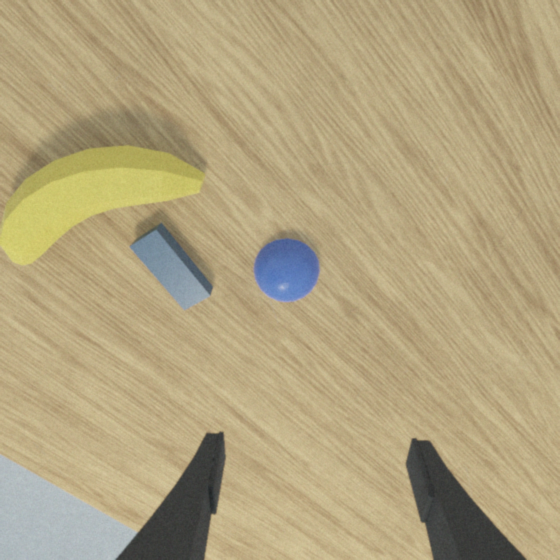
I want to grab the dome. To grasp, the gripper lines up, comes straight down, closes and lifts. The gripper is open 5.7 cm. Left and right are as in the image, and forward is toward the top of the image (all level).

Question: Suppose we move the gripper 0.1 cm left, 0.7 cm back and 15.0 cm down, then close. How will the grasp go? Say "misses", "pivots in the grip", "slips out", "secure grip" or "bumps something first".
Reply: slips out

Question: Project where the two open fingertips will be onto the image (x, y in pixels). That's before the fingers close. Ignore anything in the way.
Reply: (259, 254) and (349, 256)

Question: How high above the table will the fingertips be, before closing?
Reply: 1.2 cm

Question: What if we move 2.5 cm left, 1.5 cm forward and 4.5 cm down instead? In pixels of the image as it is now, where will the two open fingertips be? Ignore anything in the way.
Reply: (176, 321) and (322, 325)

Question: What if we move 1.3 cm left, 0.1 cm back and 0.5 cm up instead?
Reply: (180, 459) and (368, 466)

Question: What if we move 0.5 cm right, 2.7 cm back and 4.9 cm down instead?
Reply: (256, 395) and (384, 399)
